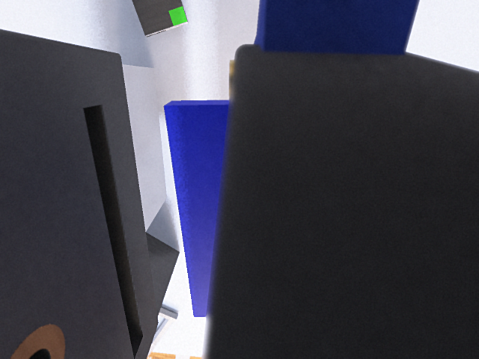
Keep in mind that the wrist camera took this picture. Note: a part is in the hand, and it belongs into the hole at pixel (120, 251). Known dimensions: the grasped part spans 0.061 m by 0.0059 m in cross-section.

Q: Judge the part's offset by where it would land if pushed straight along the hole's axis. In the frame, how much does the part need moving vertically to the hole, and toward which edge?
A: 5.7 mm, toward the bottom edge

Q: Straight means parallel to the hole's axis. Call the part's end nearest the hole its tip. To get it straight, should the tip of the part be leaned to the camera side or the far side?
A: Lean it 1.6° to the camera side.

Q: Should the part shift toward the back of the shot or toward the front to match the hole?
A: Toward the front

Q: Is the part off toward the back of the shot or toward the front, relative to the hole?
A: Toward the back
